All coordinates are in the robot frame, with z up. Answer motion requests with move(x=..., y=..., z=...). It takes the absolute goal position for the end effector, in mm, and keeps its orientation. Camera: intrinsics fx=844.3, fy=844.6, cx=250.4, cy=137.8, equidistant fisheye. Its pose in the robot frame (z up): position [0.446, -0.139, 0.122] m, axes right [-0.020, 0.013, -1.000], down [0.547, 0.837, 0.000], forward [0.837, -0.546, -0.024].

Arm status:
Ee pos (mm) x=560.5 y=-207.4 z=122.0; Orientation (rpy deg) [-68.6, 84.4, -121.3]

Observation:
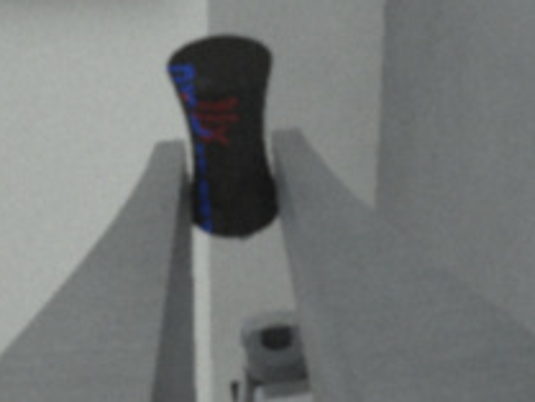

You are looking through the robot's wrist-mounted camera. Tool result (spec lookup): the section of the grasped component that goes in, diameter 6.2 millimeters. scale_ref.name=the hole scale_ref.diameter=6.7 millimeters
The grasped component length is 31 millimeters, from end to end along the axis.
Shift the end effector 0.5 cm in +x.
move(x=565.5, y=-207.4, z=122.0)
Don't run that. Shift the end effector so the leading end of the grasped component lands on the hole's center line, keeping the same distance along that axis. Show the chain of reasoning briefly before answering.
Now at x=560.5 y=-207.4 z=122.0
Move by x=-0.1 y=-1.0 z=-5.3
x: 560.5 - 0.1 = 560.4
y: -207.4 - 1.0 = -208.4
z: 122.0 - 5.3 = 116.7
Answer: move(x=560.4, y=-208.4, z=116.7)
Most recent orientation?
[-68.6, 84.4, -121.3]
